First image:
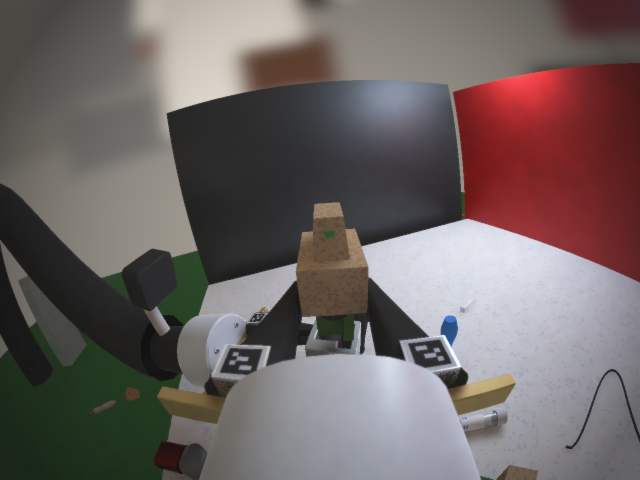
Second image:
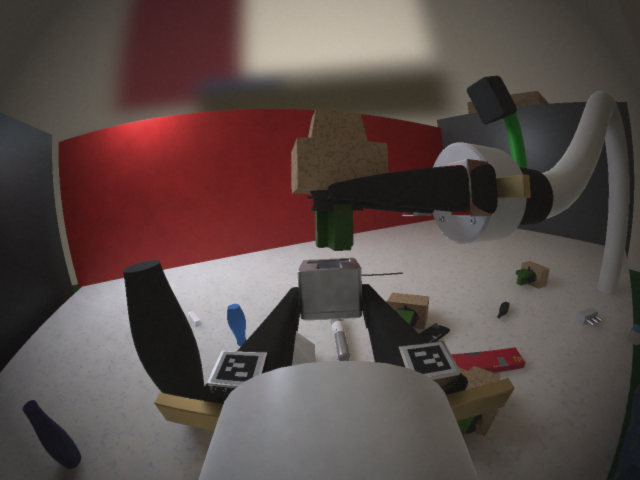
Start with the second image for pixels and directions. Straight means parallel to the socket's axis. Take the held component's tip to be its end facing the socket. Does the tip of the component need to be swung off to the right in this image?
Yes.
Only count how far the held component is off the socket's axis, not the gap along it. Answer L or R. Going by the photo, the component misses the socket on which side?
R
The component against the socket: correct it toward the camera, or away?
toward the camera
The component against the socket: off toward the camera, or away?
away
